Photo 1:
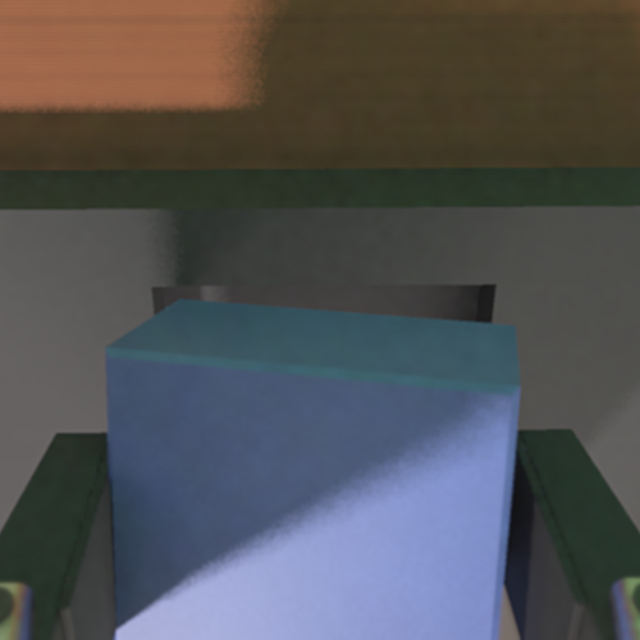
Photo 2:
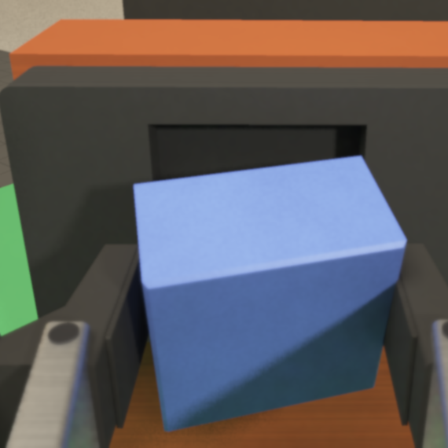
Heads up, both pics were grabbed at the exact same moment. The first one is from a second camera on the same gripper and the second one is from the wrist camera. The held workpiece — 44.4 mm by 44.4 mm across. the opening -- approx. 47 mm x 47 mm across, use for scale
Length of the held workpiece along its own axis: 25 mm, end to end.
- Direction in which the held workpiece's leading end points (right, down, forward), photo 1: [0.22, -0.22, 0.95]
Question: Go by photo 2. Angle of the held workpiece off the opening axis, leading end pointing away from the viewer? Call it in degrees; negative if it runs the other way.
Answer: -14
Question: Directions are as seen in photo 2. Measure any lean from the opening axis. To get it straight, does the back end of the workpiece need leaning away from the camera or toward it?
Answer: Toward the camera
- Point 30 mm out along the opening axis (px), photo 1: (331, 578)
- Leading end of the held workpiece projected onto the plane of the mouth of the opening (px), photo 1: (332, 422)
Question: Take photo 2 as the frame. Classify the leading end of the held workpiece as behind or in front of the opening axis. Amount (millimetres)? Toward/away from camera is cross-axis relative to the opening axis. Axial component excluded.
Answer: 0.9 mm behind
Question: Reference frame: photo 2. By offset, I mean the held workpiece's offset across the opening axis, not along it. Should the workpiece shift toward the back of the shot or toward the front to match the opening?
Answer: Toward the front
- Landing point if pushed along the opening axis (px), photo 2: (252, 223)
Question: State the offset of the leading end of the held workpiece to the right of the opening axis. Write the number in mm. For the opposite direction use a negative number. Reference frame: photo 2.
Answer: -1.5
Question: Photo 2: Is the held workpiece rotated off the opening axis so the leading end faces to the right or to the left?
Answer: Left
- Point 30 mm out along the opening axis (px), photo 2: (254, 301)
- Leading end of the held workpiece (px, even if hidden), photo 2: (250, 247)
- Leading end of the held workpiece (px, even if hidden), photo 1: (335, 466)
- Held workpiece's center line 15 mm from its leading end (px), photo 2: (265, 302)
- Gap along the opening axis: 10.3 mm
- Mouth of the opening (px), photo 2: (258, 220)
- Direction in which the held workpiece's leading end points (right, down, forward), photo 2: [-0.25, -0.60, 0.76]
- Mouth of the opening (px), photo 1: (322, 426)
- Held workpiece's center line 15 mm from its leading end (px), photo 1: (314, 517)
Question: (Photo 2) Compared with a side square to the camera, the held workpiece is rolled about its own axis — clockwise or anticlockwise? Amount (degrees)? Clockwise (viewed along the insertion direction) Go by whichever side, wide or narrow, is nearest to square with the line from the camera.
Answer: 11° clockwise
